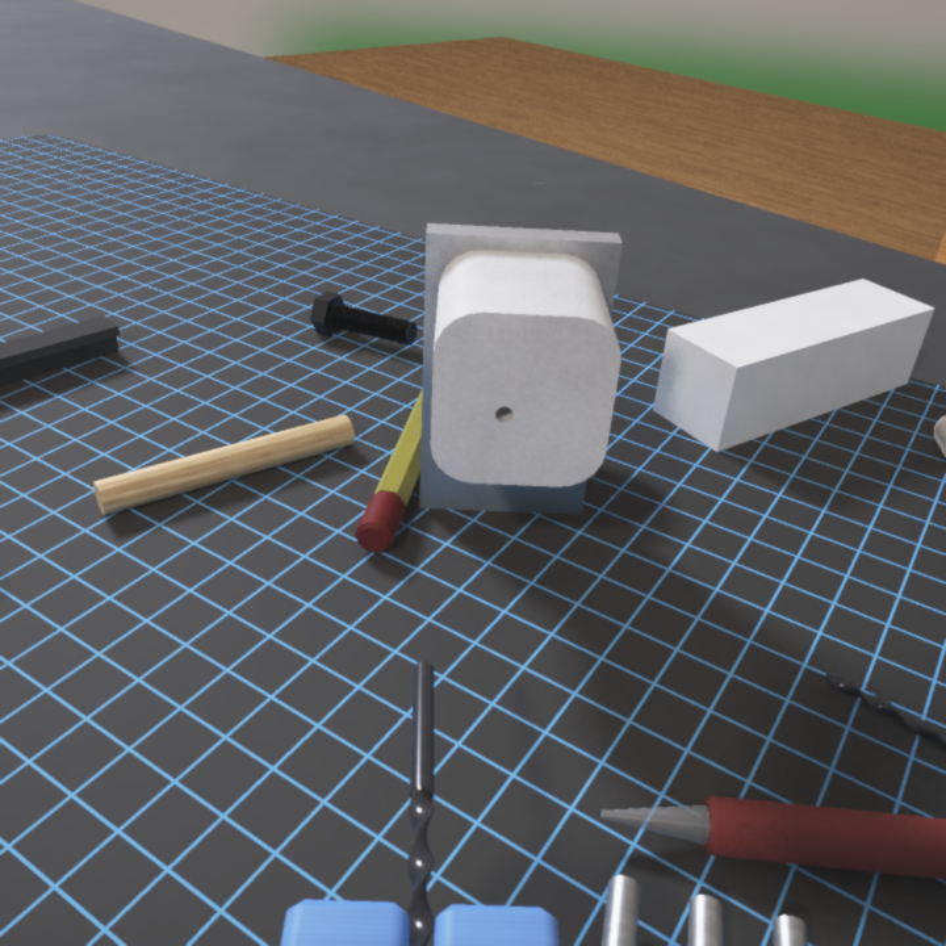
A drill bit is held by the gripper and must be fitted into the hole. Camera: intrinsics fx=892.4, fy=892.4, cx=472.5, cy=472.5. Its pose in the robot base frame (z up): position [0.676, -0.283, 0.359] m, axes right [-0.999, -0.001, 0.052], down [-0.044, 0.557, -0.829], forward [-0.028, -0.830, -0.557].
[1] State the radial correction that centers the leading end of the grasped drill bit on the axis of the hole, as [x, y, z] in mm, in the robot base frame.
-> [-12.6, 0.0, 13.0]

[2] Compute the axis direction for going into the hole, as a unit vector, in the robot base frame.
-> [0.00, -1.00, 0.00]

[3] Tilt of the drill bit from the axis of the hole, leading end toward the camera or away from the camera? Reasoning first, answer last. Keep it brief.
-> If it were straight, the drill bit would be seen about 46° from end-on
It's seen about 38° from end-on
Its back end leans 46 - 38 = 8° toward the camera, so its leading end points away from the camera
Answer: away

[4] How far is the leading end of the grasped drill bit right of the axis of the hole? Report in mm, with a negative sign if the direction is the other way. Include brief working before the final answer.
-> Leading end at [423, 668], hole at [504, 414]
Gap along the axis ≈ 53.8 mm
Pushed straight in, it lands at [436, 468]
Its miss has a component of 67.5 px left
Scale that way ≈ 5.14 px/mm
Offset = 67.5 / 5.14 = 13.1 mm
Answer: -13.1

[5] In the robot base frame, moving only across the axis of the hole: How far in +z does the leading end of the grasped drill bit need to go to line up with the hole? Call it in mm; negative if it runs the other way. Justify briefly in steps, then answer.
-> Move right ≈ 13.1 mm, along [-1.00, 0.00, 0.04]
Move away from the camera ≈ -12.4 mm, along [-0.04, 0.00, -1.00]
z: 13.1 × 0.04 + -12.4 × -1.0 = 12.9 mm
Answer: 12.9

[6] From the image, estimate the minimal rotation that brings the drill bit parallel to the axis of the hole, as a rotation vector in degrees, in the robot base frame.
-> [-8, 0, -2]

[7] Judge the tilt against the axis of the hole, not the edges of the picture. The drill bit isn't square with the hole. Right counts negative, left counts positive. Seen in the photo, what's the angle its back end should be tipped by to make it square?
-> 2°

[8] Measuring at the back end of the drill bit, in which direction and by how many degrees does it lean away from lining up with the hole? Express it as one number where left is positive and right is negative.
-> -2°

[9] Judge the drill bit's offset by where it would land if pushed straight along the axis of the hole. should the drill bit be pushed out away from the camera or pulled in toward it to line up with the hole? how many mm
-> pulled in toward the camera, 12.4 mm

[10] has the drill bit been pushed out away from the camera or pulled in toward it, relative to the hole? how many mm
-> pushed out away from the camera, 12.4 mm

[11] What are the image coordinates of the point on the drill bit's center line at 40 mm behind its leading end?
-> [420, 903]

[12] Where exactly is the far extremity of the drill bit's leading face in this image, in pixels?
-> [424, 676]

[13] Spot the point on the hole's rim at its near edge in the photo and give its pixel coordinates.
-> [504, 406]

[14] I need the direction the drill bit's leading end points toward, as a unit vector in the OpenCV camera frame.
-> [-0.04, -0.44, 0.90]

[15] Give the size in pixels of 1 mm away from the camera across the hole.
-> 4.5

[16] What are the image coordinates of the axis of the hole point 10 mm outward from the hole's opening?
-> [505, 442]

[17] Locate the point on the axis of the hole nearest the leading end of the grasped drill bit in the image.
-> [515, 606]

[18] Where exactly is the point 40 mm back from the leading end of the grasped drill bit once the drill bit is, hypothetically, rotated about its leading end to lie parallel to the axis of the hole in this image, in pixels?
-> [406, 934]
